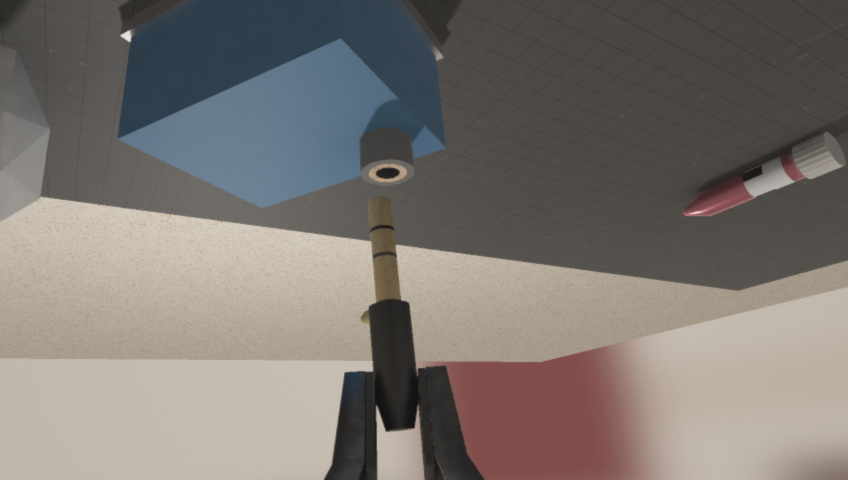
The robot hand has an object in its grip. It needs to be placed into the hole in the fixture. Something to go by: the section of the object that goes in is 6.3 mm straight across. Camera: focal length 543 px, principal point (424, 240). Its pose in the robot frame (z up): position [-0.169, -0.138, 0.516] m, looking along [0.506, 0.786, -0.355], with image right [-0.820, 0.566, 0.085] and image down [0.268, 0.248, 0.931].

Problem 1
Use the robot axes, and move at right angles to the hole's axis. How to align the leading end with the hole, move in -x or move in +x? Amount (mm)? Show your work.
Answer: Move right ≈ 2.7 mm, along [-0.80, 0.60, 0.00]
Move away from the camera ≈ -0.2 mm, along [0.60, 0.80, 0.00]
x: 2.7 × -0.8 + -0.2 × 0.6 = -2.3 mm
So: -x, 2.3 mm
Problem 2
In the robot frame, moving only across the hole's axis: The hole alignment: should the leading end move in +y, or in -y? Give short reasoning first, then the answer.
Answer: Move right ≈ 2.7 mm, along [-0.80, 0.60, 0.00]
Move away from the camera ≈ -0.2 mm, along [0.60, 0.80, 0.00]
y: 2.7 × 0.6 + -0.2 × 0.8 = 1.5 mm
So: +y
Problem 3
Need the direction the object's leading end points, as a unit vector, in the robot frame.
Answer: [0.04, 0.01, -1.00]
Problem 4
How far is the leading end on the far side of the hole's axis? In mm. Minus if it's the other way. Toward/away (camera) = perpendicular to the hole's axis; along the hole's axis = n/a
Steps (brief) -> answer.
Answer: Leading end at (379, 199), hole at (387, 173)
Gap along the axis ≈ 7.9 mm
Pushed straight in, it lands at (377, 174)
Its miss has a component of 0.4 px away from the camera
Scale that way ≈ 1.71 px/mm
Offset = 0.4 / 1.71 = 0.2 mm
So: 0.2
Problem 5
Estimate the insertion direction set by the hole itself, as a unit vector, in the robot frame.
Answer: [0.00, 0.00, -1.00]
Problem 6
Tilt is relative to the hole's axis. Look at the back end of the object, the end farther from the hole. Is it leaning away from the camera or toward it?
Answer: Toward it
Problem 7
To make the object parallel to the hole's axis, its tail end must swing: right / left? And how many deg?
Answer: left, 1°
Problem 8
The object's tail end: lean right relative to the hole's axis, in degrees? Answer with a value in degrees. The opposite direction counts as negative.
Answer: 1
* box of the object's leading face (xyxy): [371, 195, 387, 203]
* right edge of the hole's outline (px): (399, 172)
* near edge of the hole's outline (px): (387, 167)
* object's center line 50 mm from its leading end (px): (396, 387)
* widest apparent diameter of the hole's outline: 24 px
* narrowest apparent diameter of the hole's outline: 11 px
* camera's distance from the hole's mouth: 15.2 cm
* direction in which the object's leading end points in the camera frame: [-0.11, -0.92, 0.38]
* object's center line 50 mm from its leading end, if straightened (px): (391, 389)
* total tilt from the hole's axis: 2°
